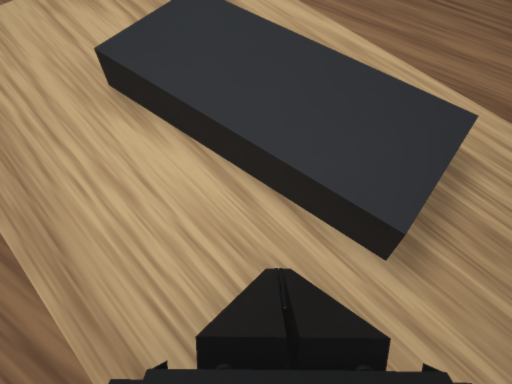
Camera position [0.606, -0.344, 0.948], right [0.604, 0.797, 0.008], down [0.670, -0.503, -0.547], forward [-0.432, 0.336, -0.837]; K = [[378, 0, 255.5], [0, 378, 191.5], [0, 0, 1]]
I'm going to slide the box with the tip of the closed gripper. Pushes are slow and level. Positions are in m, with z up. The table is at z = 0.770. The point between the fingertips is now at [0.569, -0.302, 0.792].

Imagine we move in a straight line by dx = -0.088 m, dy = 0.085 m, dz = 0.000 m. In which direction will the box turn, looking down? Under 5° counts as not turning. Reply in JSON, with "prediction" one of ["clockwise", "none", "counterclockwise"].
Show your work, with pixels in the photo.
The push goes from [277, 284] to [295, 88].
In the photo, it goes mostly up.
The center of mass is at [272, 98]. Projected to the push's height, it's at [272, 89].
The push's line passes right of the center of mass.
Pushing up, right of the center of mass, turns it counterclockwise.
Answer: {"prediction": "counterclockwise"}
